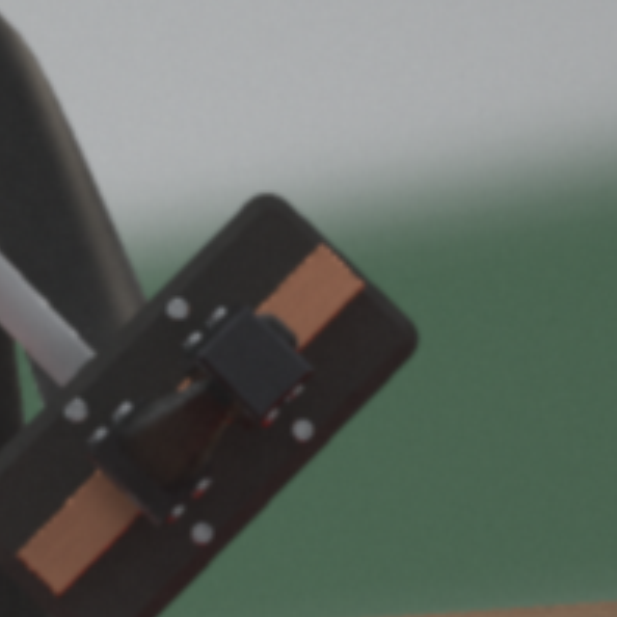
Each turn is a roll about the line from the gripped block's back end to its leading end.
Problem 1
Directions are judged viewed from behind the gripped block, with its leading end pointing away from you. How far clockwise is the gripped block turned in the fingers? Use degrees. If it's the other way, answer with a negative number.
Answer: -1.1
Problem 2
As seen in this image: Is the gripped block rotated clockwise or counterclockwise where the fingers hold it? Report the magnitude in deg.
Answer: clockwise, 1.1°
